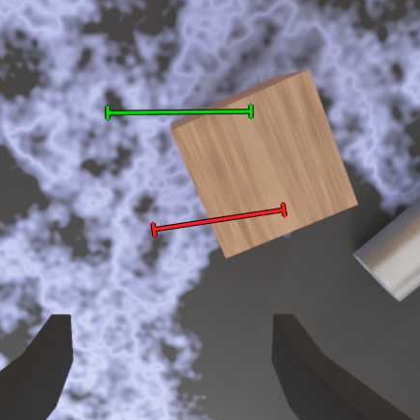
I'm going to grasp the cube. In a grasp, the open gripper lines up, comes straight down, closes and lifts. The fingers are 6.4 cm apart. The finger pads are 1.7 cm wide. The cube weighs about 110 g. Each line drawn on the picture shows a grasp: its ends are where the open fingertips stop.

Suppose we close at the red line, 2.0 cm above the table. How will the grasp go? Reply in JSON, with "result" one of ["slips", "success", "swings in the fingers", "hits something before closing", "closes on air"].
{"result": "hits something before closing"}
